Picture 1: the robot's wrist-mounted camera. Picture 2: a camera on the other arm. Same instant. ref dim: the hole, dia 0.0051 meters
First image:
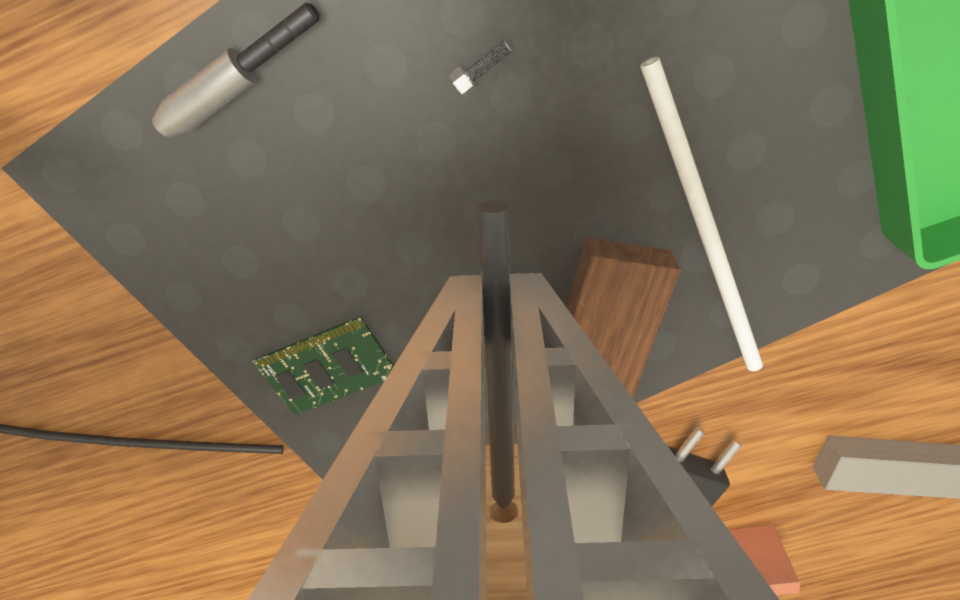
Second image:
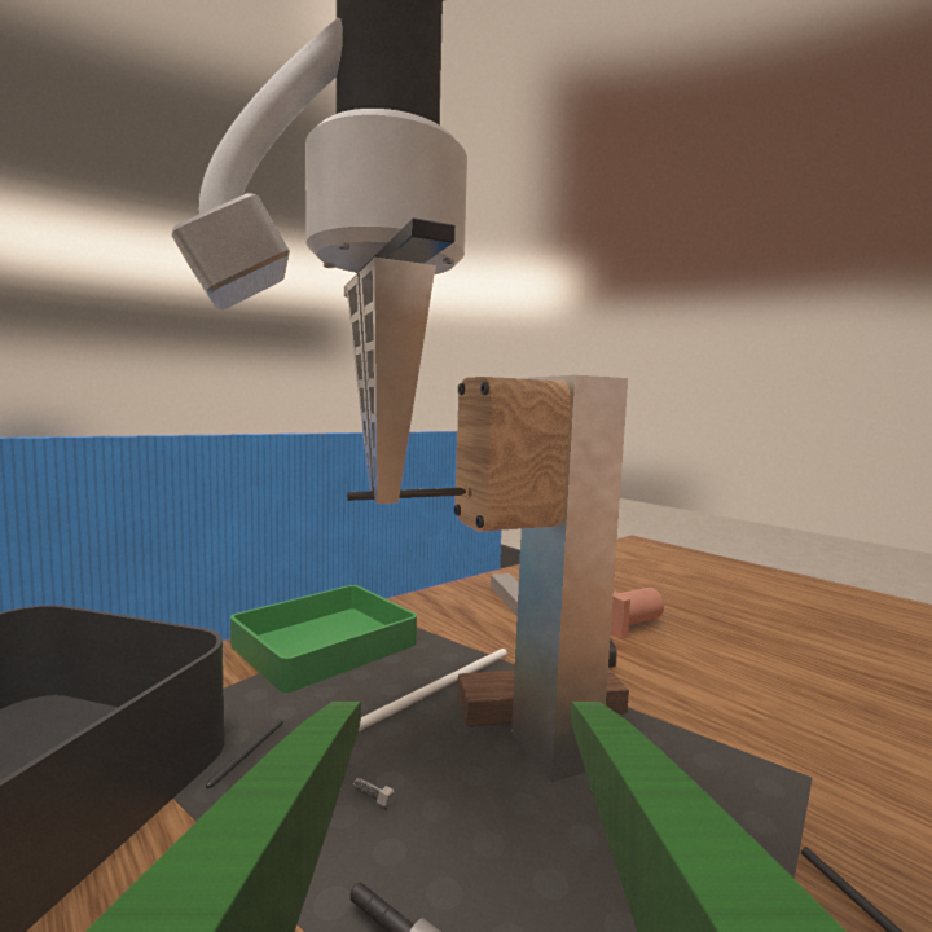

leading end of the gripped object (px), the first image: x=503, y=503
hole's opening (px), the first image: x=503, y=510
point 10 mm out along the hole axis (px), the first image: x=502, y=470
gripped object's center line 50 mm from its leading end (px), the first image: x=494, y=247
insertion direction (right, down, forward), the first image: [0.04, 0.85, 0.52]
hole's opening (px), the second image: x=469, y=492
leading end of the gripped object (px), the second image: x=464, y=491
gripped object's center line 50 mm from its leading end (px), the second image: x=361, y=495
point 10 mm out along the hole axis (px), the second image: x=450, y=493
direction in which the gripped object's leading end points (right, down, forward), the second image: [0.92, -0.02, 0.39]
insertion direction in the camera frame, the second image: [0.92, -0.02, 0.39]
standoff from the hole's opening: 2.4 mm
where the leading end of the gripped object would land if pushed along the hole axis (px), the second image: x=469, y=491
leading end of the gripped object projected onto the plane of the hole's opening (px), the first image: x=503, y=513
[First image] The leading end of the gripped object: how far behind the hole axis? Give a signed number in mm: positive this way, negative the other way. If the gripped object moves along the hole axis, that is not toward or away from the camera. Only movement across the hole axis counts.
-0.5
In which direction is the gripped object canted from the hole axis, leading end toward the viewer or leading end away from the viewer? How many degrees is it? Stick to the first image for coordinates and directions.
0°
